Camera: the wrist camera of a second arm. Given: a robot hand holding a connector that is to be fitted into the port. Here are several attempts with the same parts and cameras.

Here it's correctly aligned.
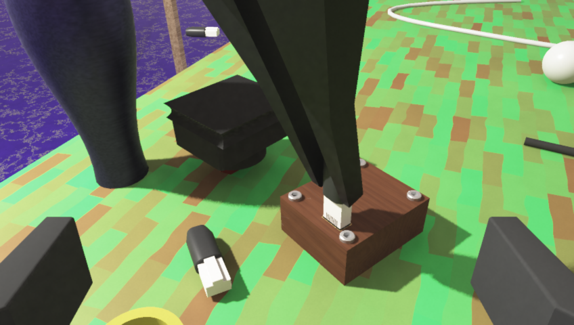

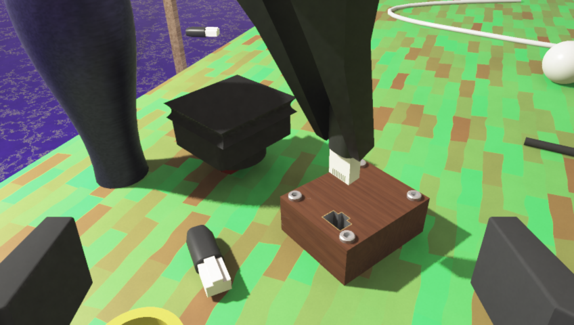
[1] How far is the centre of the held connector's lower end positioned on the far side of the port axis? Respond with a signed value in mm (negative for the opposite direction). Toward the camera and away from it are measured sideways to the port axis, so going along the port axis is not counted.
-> -0.8
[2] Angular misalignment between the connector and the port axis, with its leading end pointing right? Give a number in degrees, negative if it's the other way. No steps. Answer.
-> 0
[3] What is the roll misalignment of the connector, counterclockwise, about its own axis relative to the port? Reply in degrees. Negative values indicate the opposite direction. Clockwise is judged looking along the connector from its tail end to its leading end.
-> 3
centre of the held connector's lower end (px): (343, 175)
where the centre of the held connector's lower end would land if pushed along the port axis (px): (341, 221)
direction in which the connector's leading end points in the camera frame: [0.05, 0.76, 0.65]

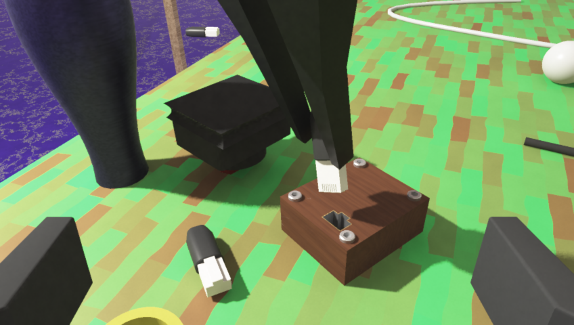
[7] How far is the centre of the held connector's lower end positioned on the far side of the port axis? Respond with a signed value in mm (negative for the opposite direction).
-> 2.7
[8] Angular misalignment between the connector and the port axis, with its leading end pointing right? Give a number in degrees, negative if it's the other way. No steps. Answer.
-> 9
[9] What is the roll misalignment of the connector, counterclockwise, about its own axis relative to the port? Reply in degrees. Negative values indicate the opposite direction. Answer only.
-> 17
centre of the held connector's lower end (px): (333, 190)
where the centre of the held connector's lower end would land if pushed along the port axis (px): (332, 216)
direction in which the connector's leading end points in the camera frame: [0.12, 0.98, 0.14]

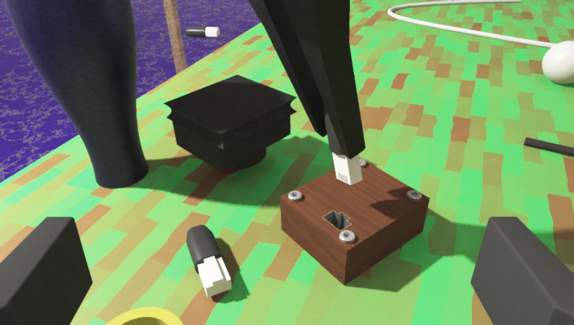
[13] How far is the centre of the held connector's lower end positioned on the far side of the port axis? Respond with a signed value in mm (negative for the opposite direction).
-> 10.1
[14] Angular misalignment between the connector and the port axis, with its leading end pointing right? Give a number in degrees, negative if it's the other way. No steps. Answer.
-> 12
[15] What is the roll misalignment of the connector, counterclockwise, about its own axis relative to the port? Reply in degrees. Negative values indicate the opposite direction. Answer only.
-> -9
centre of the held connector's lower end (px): (349, 179)
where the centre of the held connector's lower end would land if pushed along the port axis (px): (347, 207)
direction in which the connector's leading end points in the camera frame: [0.20, 0.92, 0.33]

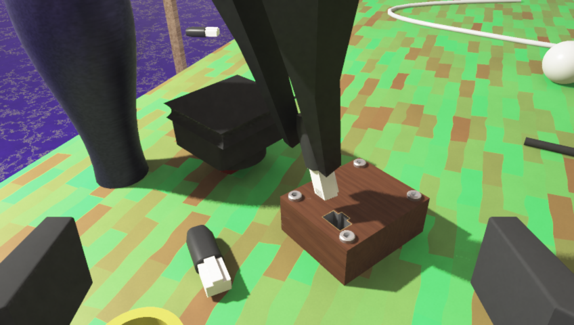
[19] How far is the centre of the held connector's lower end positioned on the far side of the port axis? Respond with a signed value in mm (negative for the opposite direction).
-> 5.1
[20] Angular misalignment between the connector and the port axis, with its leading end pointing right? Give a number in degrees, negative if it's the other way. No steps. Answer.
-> 14
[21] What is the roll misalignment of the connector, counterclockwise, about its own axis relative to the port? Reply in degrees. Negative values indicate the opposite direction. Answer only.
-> -16
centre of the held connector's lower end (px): (326, 194)
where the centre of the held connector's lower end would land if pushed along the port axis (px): (325, 212)
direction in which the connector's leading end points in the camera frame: [0.24, 0.92, 0.30]

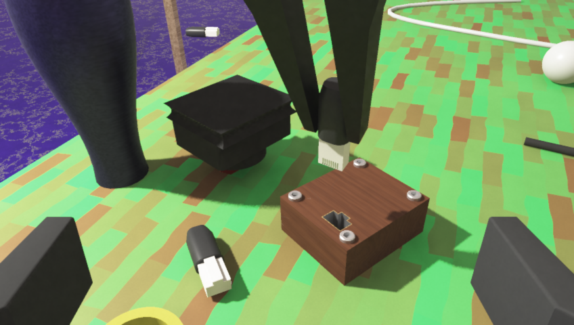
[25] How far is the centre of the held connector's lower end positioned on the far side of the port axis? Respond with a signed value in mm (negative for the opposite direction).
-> 4.3
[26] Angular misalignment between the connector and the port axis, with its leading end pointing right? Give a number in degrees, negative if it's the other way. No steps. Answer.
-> -1
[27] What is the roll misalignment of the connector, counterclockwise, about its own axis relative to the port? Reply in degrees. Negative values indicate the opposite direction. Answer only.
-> 21
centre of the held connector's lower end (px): (333, 162)
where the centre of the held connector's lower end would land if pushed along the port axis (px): (331, 214)
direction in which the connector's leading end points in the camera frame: [0.04, 0.75, 0.66]

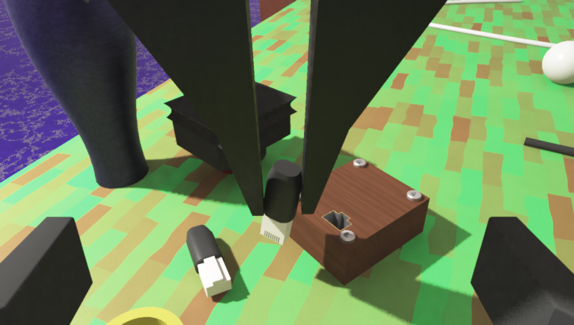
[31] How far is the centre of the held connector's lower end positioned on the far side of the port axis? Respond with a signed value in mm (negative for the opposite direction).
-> -11.5
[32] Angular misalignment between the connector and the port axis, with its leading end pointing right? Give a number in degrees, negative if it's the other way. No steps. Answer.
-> -10
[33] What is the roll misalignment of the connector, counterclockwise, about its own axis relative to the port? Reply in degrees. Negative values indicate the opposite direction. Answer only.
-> 25
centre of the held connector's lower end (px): (274, 235)
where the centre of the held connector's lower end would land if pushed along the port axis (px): (274, 237)
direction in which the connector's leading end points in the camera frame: [-0.13, 0.77, 0.63]

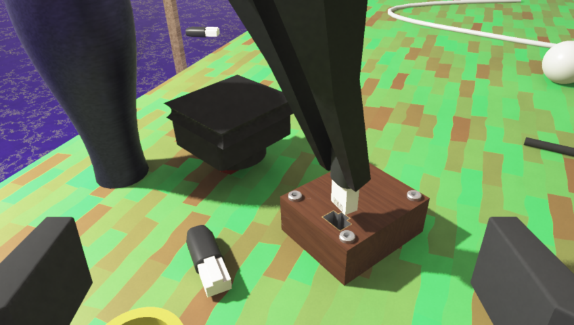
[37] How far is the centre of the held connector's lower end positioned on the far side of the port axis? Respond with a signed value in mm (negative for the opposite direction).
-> 0.6
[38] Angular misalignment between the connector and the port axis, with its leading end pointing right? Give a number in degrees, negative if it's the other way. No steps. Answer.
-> 0
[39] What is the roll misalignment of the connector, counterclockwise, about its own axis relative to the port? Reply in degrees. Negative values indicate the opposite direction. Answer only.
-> -10
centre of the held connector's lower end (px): (344, 205)
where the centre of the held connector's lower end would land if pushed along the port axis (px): (343, 220)
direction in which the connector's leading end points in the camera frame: [0.03, 0.83, 0.56]
